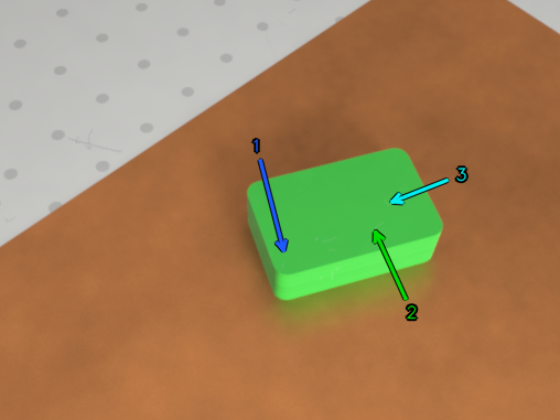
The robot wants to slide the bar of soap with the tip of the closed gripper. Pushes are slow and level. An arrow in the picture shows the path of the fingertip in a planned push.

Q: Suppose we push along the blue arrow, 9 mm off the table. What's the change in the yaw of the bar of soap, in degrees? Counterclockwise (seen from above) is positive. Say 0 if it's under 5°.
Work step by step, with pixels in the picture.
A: The push goes from (260, 160) to (283, 250).
In the picture, it goes mostly down.
The center of mass is at (341, 222). Projected to the push's height, it's at (340, 226).
The push's line passes left of the center of mass.
Pushing down, left of the center of mass, turns it counterclockwise.
Answer: 34
